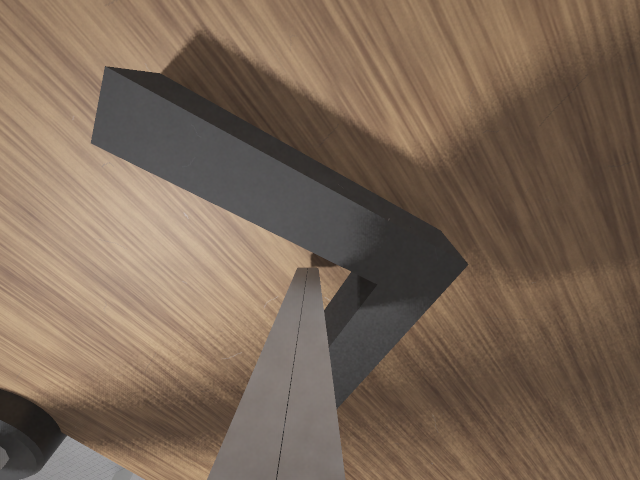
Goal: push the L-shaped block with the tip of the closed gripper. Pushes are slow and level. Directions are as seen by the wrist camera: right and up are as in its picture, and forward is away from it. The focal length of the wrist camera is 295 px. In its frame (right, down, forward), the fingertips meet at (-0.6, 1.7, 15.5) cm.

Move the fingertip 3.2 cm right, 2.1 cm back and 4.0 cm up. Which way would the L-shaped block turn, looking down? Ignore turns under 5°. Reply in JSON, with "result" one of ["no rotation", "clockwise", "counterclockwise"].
{"result": "no rotation"}

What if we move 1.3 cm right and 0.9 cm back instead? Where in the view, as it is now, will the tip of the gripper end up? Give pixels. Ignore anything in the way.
(333, 274)

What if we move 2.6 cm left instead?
(258, 272)
